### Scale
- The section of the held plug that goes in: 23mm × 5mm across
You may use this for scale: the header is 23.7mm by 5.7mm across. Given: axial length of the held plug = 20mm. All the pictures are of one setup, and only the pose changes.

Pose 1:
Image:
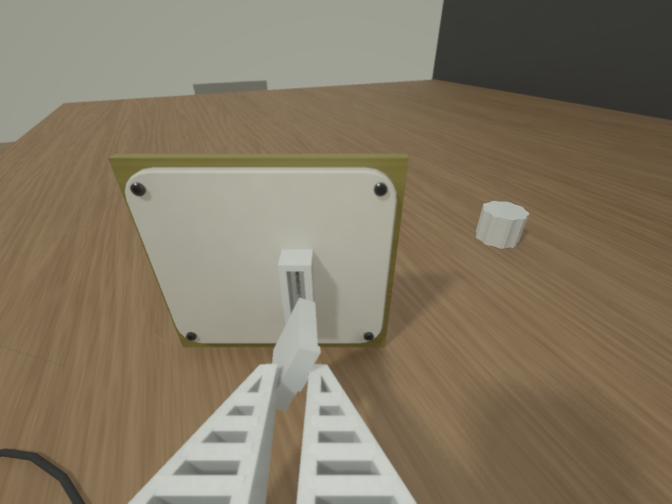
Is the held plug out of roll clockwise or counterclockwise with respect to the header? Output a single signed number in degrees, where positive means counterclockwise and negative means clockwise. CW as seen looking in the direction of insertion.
-24.6

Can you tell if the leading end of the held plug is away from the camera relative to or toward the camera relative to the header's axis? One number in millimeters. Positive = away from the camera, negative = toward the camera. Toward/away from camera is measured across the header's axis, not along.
0.1

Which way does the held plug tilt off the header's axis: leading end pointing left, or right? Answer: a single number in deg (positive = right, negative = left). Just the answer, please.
-4.9
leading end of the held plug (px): (293, 326)
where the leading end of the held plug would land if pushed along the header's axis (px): (297, 299)

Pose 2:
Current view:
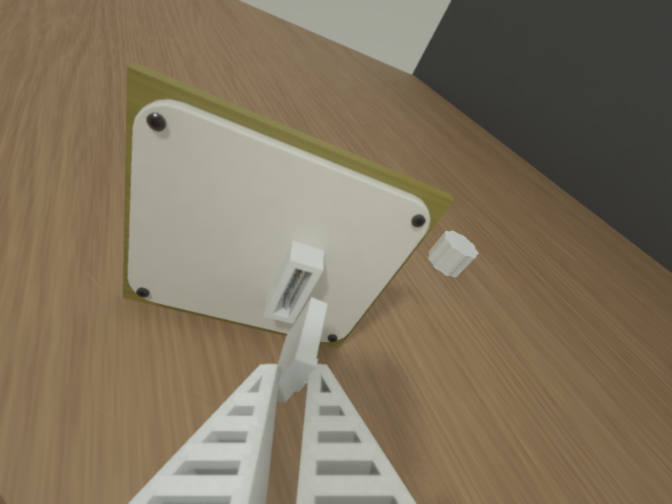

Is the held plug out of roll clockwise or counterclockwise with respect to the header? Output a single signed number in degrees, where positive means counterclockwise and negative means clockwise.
-0.5

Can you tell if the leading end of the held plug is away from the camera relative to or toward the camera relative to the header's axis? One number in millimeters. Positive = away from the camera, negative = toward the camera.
1.3

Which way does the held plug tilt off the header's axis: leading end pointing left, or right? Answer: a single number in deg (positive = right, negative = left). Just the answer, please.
8.8
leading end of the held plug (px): (305, 320)
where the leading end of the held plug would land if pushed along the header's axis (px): (307, 298)

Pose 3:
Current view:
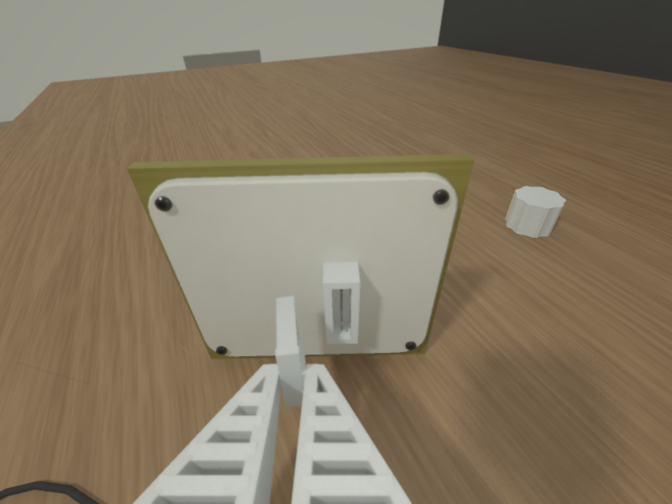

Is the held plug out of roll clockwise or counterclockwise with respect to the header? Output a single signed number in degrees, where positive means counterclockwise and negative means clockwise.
-1.1

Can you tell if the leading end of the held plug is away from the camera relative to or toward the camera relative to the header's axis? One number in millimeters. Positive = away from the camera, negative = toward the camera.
1.6

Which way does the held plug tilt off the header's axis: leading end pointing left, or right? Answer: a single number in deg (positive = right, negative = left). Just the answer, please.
-7.8
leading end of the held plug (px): (288, 322)
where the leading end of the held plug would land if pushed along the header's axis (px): (289, 317)

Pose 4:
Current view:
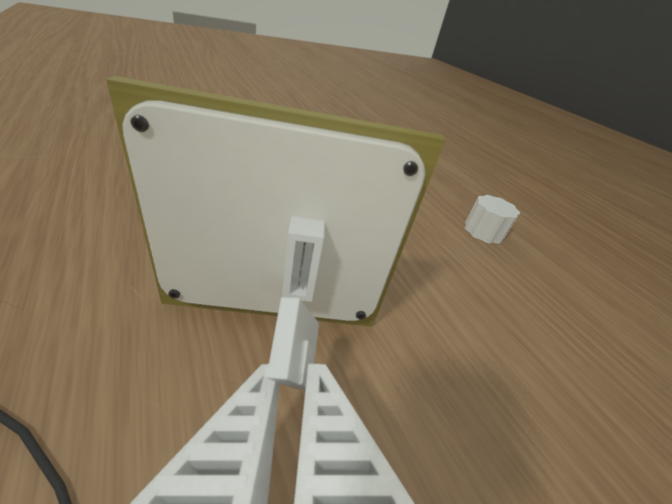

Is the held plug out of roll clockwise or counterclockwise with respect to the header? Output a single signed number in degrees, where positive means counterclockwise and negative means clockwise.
18.8

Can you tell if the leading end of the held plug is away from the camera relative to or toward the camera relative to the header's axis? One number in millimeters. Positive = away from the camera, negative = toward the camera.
1.7

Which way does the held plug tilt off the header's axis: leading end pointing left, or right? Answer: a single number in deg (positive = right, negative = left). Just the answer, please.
2.3
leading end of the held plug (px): (302, 310)
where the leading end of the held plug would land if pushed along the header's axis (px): (305, 274)

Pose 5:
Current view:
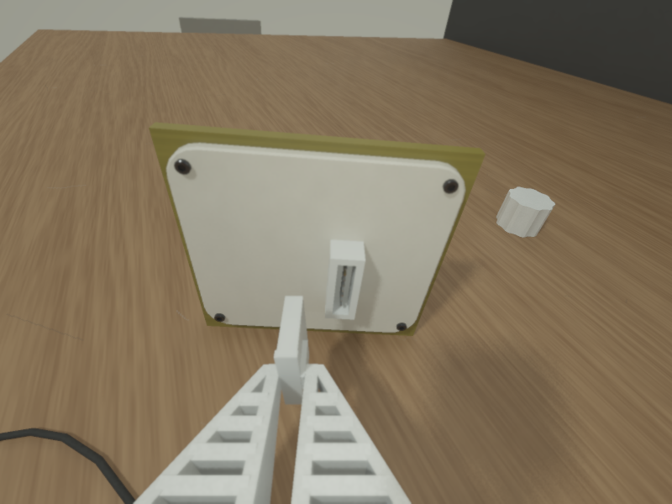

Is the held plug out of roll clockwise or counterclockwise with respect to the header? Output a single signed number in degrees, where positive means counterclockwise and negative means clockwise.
5.0

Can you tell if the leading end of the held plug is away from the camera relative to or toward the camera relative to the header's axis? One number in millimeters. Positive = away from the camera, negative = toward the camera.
2.3

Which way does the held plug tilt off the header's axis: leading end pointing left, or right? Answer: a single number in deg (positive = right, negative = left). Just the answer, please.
0.0
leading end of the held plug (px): (297, 320)
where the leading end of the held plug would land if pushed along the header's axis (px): (300, 294)

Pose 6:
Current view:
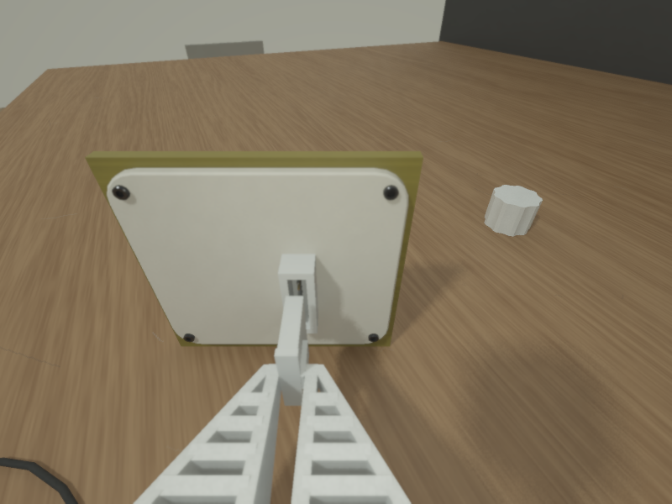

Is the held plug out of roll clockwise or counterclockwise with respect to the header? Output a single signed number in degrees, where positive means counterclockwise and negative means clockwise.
0.0

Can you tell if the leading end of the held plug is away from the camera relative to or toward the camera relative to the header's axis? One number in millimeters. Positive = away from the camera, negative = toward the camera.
0.0

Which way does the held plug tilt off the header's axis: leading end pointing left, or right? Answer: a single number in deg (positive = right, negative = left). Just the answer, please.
0.0
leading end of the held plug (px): (297, 321)
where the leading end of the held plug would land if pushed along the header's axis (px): (299, 306)

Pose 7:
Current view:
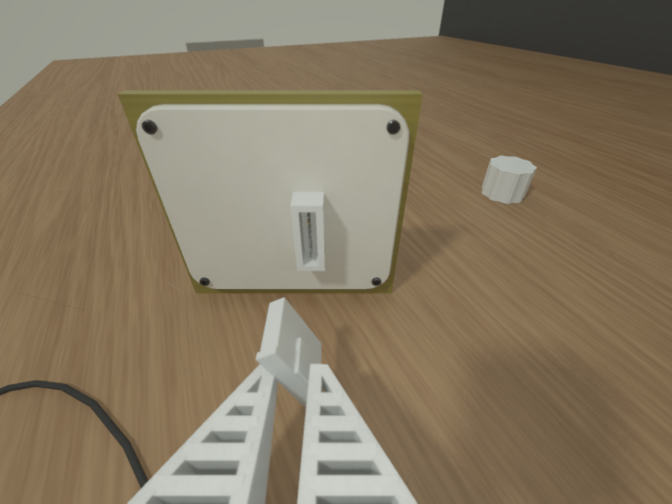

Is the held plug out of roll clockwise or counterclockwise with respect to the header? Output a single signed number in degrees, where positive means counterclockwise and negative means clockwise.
25.8

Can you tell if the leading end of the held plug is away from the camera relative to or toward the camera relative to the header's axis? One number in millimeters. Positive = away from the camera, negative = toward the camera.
11.8

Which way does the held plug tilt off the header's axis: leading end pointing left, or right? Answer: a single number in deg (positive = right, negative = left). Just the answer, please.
-0.9
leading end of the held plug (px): (297, 323)
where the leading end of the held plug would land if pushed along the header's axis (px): (303, 265)
